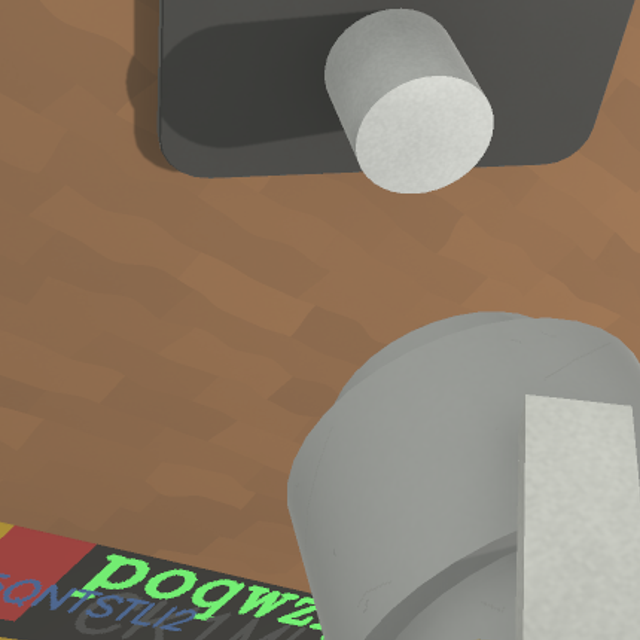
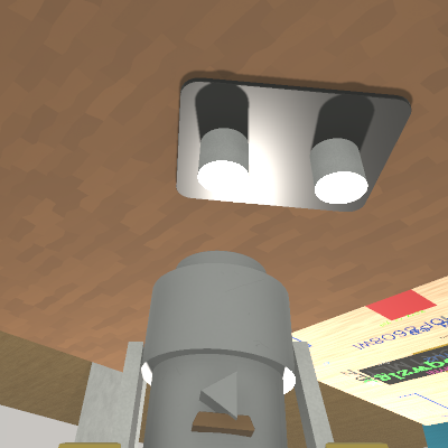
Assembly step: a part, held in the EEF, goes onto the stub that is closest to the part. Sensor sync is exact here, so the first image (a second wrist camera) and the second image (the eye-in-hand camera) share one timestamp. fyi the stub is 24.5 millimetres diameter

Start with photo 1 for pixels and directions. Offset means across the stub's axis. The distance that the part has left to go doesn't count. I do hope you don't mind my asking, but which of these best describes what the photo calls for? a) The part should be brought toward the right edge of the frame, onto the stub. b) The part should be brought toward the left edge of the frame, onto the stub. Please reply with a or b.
a

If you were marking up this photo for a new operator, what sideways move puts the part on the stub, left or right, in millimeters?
Right, 13 mm

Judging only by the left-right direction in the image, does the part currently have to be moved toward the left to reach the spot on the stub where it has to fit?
No

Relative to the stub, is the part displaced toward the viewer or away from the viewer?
Toward the viewer

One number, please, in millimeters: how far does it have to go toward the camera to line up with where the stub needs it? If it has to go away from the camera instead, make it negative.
-6 mm

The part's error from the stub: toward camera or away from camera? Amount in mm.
Toward camera, 6 mm.
